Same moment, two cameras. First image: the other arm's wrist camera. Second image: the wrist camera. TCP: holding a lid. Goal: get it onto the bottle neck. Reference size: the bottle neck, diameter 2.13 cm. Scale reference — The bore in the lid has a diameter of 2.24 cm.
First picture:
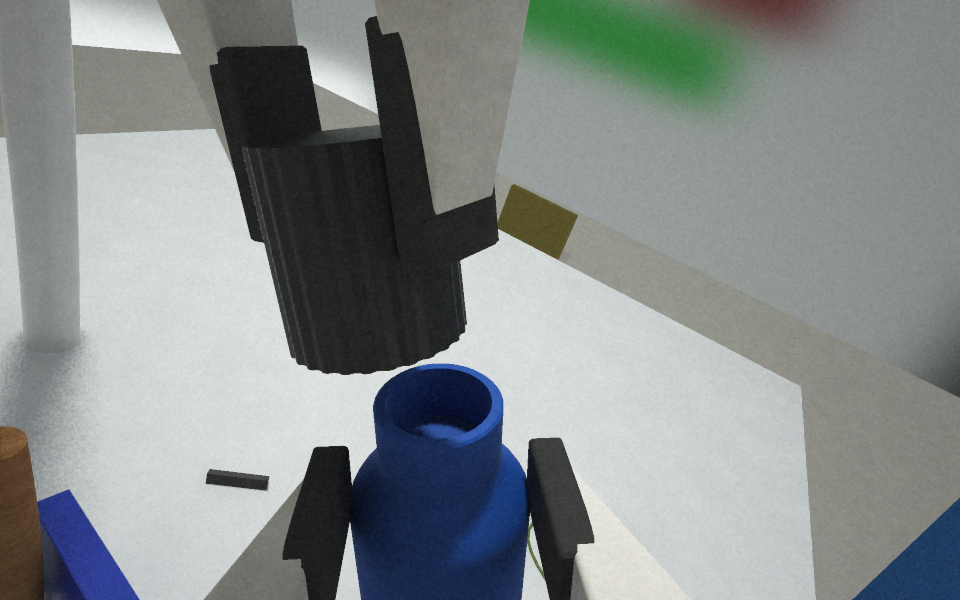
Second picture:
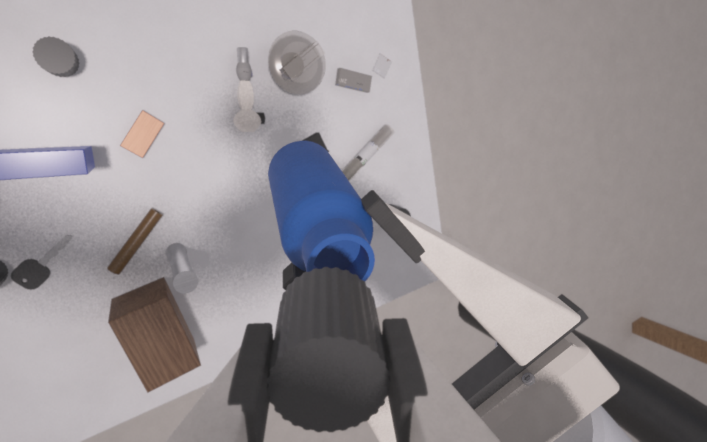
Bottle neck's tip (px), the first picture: (438, 400)
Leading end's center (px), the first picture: (379, 331)
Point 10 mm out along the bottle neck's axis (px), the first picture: (437, 350)
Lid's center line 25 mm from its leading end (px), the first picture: (351, 164)
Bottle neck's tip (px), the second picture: (341, 265)
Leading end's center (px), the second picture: (327, 309)
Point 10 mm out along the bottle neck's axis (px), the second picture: (349, 283)
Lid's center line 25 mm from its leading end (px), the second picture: (328, 373)
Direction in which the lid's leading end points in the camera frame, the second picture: [-0.07, -0.38, 0.92]
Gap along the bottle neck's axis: 13.2 mm
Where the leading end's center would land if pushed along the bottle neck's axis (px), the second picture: (319, 283)
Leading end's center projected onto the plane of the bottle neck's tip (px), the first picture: (385, 399)
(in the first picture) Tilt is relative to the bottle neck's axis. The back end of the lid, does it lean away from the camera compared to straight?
Yes
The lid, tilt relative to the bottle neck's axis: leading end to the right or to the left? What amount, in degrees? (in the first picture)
Right, 5 deg
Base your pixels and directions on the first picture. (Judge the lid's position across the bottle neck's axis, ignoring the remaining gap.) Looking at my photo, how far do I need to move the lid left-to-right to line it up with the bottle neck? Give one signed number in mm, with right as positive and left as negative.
+8.7 mm
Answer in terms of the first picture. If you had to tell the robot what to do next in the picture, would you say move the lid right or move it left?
I'd say move it right.
